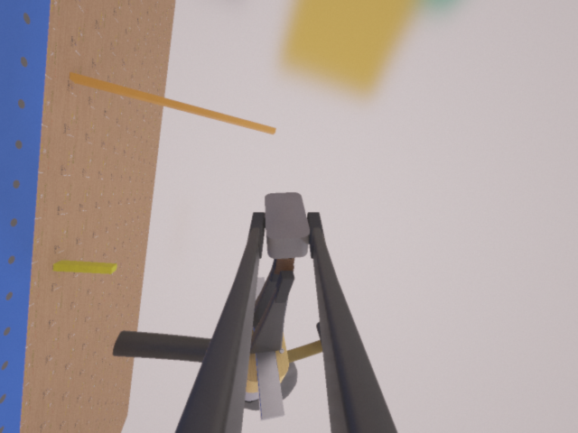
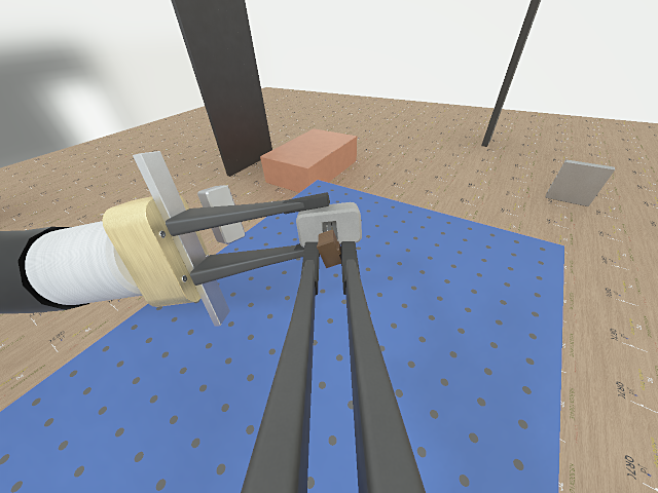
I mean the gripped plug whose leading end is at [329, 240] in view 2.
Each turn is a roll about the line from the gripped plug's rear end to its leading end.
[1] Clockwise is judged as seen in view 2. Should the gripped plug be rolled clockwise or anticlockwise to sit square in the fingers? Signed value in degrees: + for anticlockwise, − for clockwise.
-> -19.9
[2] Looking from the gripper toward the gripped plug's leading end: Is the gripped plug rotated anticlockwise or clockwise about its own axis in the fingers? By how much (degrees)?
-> 19.9 deg anticlockwise
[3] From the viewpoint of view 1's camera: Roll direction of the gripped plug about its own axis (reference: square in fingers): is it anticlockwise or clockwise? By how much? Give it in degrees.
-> 19.9 deg clockwise
